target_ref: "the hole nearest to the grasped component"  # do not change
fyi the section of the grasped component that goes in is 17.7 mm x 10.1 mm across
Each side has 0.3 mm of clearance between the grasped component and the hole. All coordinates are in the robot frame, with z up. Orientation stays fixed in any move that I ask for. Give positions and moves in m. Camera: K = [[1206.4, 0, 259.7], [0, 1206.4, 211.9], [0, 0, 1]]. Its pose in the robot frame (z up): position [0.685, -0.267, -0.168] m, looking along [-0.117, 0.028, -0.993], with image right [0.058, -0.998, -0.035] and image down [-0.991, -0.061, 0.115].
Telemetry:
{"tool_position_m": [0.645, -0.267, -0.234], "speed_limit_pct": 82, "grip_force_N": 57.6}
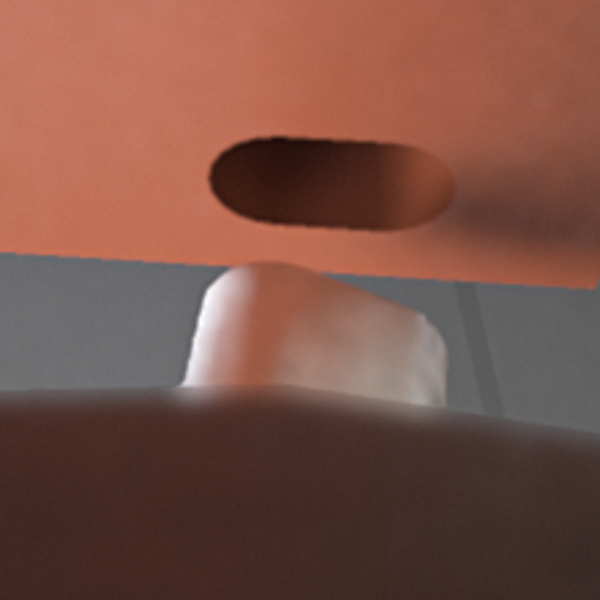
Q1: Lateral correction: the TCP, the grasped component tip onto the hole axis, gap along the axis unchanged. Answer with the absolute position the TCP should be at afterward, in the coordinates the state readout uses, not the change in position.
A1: [0.647, -0.267, -0.232]
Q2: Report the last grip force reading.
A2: 57.6 N
